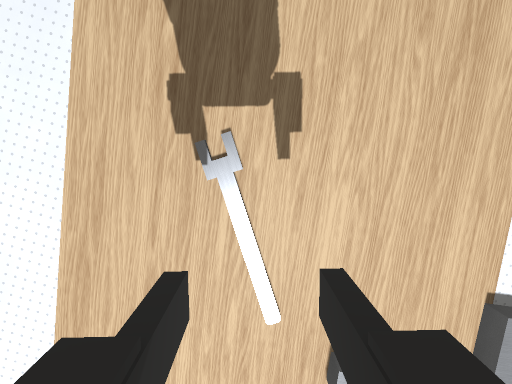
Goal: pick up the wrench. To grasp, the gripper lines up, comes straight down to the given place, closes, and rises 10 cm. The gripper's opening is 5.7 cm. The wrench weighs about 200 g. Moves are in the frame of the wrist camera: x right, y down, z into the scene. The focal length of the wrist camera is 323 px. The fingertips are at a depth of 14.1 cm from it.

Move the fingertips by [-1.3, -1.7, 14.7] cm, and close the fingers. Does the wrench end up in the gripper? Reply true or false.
true

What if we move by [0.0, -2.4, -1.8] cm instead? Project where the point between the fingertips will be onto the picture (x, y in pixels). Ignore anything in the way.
[253, 245]

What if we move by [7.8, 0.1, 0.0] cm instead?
[432, 296]

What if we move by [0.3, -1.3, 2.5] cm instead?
[260, 252]

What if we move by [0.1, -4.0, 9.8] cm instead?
[256, 198]
